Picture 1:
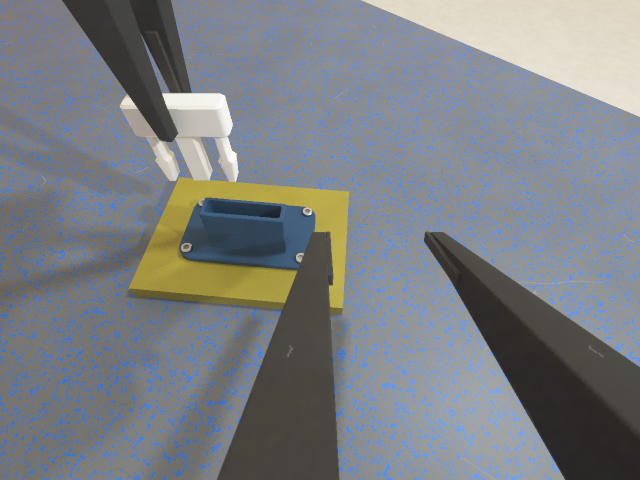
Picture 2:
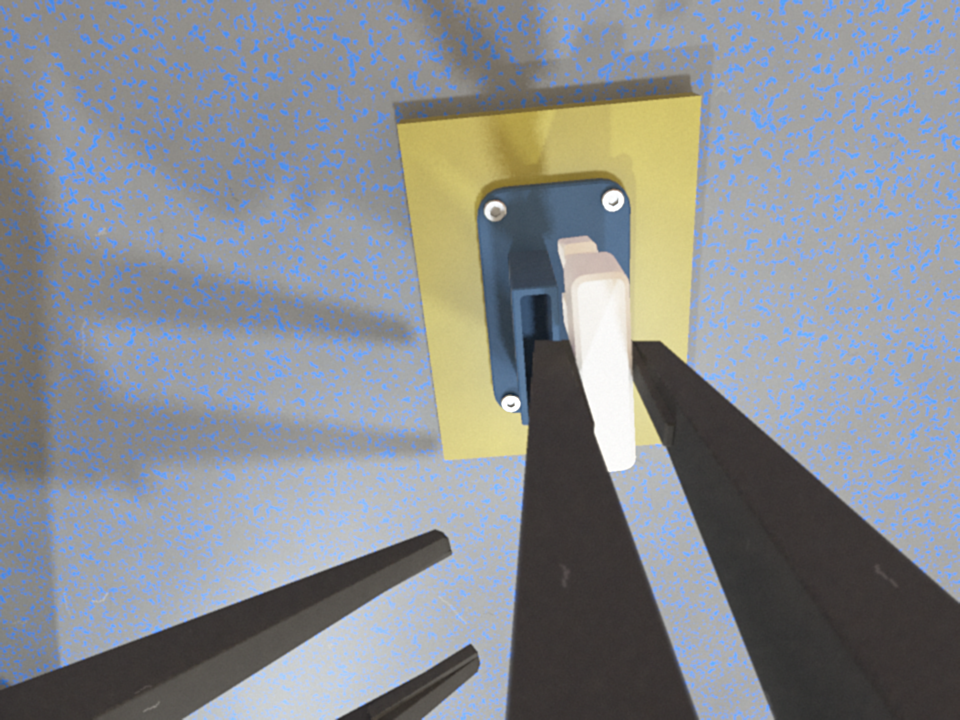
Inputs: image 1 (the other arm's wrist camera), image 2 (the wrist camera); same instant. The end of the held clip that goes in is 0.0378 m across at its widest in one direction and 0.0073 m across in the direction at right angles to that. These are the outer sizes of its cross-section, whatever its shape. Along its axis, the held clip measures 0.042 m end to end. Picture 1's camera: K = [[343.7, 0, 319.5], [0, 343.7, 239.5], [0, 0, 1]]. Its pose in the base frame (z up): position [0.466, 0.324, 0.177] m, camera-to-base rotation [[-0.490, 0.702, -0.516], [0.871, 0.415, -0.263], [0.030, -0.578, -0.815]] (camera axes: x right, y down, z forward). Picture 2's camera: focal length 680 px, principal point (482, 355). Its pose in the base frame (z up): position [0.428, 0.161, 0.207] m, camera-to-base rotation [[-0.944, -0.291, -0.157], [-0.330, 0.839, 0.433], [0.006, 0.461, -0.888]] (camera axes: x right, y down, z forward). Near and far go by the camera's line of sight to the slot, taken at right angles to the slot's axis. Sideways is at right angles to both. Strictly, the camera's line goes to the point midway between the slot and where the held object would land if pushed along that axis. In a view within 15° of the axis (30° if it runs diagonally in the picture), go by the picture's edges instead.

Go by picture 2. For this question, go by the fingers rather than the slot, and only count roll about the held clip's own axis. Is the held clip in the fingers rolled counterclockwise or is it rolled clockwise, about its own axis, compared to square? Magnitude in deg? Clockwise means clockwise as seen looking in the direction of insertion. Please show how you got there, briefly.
Across its leading end, its midline runs from (562, 306) to (592, 303)
Square in the fingers, that would run from (562, 305) to (592, 305)
So it's rolled about 7° counterclockwise
=> counterclockwise, 7 deg
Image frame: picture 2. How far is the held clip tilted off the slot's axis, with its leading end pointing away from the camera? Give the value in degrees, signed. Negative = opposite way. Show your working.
If it were straight, the held clip would be seen about 25° from end-on
It's seen about 21° from end-on
Its rear end leans 25 - 21 = 4° toward the camera, so its leading end points away from the camera
=> 4
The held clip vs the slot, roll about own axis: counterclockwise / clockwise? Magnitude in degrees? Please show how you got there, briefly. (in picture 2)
Across its leading end, its midline runs from (562, 306) to (592, 303)
Matched to the slot, that would run from (562, 306) to (592, 304)
So it's rolled about 2° counterclockwise
=> counterclockwise, 2 deg
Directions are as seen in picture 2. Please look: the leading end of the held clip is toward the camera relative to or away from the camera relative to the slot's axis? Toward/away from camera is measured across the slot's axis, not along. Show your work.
Picture 2: leading end at (577, 305), slot at (539, 359)
Picture 1: leading end at (203, 176), slot at (243, 208)
Let g be the gap along the axis, d the offset away from picture 2's camera, and s the offset to the right in picture 2
s ≈ 13.0 mm
In picture 2 it looks -11.6 mm out along the axis: 0.47 g + 0.88 d - 0.06 s = -11.6
In picture 1 it looks 19.9 mm out along the axis: 0.66 g - 0.16 d + 0.73 s = 19.9
Solving: g = 11.3 mm, d = -18.3 mm
=> toward
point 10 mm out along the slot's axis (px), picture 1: (240, 195)
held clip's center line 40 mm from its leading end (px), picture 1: (173, 104)
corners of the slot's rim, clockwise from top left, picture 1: (207, 199), (282, 206), (279, 218), (203, 211)
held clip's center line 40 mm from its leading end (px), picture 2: (604, 376)
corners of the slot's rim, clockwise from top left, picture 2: (519, 295), (550, 293), (556, 417), (528, 420)
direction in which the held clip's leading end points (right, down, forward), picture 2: [0.00, -0.41, 0.91]
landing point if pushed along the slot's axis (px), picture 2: (572, 288)
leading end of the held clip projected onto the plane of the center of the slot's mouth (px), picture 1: (209, 191)
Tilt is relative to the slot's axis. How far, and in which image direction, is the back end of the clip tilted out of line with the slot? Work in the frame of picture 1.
3° to the left
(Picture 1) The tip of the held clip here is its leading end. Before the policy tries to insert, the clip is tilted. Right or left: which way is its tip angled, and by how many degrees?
Right, 3 degrees
